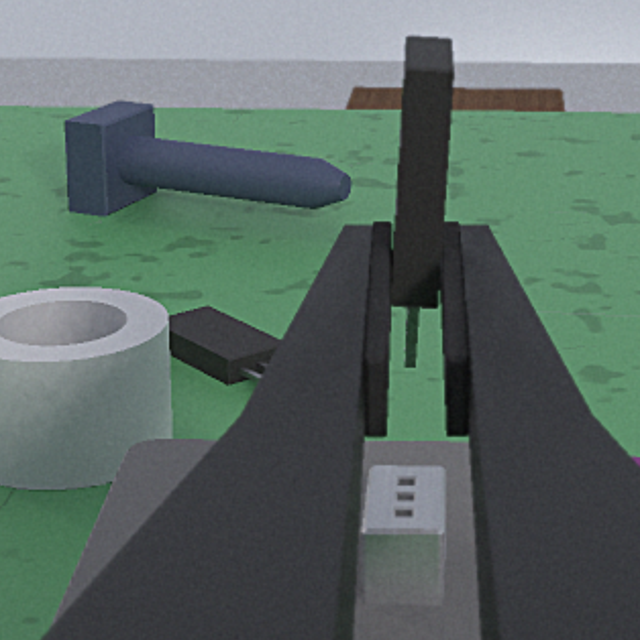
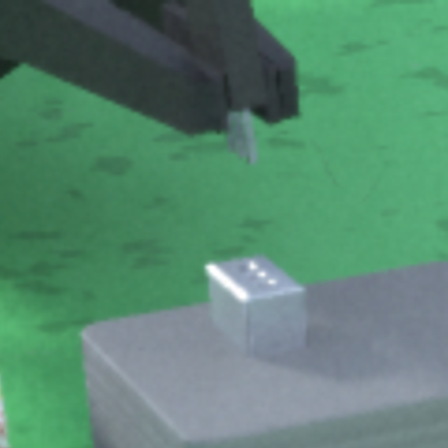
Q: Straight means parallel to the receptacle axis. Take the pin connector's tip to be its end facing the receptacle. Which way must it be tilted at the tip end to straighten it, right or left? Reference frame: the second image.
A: left

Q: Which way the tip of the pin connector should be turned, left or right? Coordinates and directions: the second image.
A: It should be turned to the left.

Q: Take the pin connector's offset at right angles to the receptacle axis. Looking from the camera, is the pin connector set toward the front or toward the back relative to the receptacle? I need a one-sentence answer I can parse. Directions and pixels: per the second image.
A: It is set toward the front.

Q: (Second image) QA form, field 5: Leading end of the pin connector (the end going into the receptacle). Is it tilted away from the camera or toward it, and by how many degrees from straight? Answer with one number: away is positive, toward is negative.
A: -2°

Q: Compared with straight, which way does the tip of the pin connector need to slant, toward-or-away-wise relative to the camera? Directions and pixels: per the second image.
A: Away from the camera
